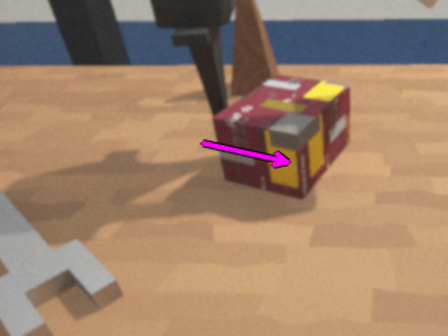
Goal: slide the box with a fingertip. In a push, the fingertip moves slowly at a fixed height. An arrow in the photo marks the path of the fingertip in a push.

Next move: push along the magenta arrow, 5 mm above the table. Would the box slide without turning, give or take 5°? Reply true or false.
false
